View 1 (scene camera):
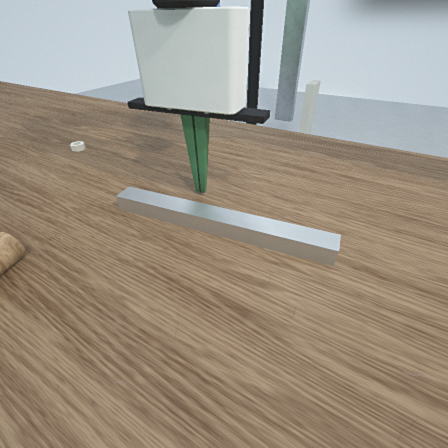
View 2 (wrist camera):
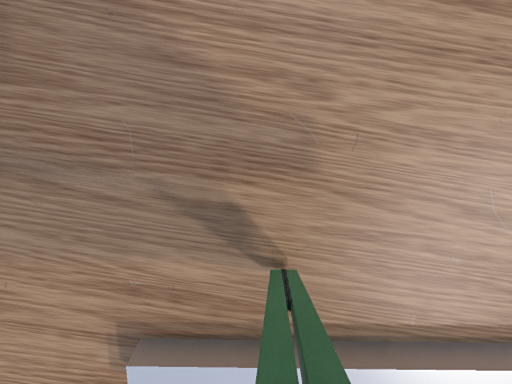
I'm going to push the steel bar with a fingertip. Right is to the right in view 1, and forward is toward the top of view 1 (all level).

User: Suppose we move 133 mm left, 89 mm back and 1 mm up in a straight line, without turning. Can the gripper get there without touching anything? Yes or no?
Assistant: No
